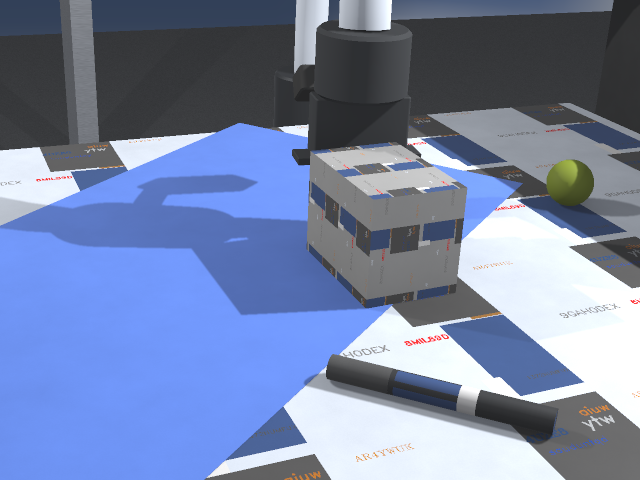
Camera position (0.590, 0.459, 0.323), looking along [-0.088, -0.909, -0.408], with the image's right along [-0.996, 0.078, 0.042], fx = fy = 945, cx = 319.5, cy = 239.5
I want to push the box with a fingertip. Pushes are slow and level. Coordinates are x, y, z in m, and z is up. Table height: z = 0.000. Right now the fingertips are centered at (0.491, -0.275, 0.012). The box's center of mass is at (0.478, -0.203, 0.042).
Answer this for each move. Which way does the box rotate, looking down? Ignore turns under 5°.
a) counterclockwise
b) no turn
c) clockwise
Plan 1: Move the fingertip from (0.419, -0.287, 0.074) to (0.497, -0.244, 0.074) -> a
